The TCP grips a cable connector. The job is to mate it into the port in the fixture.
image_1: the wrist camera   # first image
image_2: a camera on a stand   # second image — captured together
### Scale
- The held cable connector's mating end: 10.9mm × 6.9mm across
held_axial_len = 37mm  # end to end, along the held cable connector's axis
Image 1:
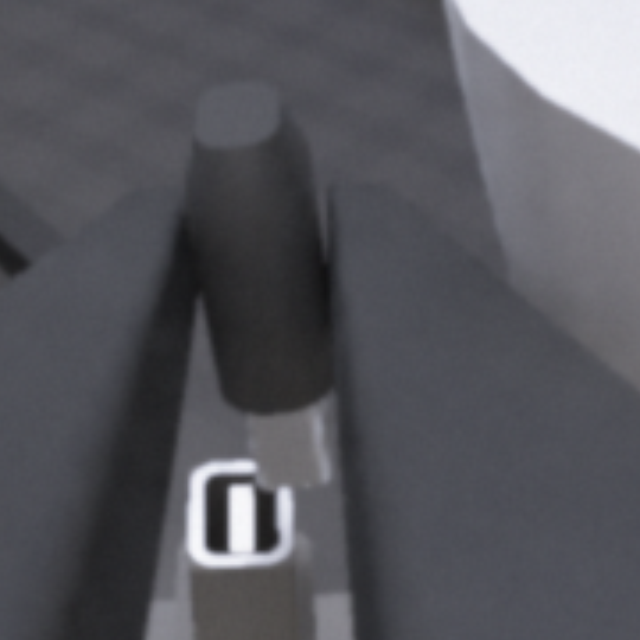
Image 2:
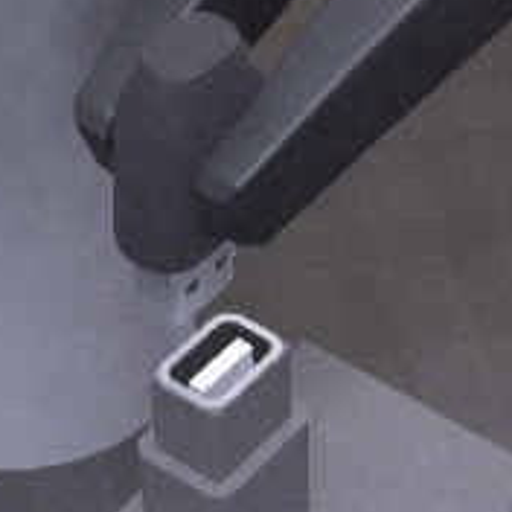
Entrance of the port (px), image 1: x=240, y=512
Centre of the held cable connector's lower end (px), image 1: x=293, y=449
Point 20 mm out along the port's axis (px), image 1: x=232, y=353
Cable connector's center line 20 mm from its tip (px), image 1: x=264, y=279
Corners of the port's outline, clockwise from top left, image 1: x=203, y=472, x=277, y=469, x=280, y=554, x=201, y=557
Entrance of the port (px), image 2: x=220, y=359
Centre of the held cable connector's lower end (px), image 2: x=181, y=290
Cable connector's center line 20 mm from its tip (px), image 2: x=186, y=165
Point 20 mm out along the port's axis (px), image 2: x=214, y=230
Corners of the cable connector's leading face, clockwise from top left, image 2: x=125, y=301, x=190, y=247, x=236, y=278, x=172, y=334
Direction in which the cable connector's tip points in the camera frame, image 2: [-0.04, 0.62, 0.78]
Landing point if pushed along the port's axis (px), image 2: x=184, y=339
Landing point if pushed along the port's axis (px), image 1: x=295, y=509
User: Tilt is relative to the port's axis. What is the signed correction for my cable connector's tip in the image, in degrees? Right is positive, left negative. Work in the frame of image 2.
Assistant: 4°
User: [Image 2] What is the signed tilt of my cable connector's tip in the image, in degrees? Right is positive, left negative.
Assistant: -4°
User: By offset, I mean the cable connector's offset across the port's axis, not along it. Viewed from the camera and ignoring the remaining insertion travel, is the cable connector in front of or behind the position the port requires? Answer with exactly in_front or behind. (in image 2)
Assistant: behind
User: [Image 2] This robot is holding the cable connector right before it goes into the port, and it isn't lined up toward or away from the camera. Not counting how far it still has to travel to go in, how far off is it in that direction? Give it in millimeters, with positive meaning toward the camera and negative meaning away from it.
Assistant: -3.5 mm
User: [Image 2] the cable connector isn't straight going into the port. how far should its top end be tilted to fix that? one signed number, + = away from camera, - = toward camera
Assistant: +5°
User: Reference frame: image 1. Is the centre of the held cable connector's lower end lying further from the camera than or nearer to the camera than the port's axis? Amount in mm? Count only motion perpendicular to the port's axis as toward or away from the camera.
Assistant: 0.0 mm
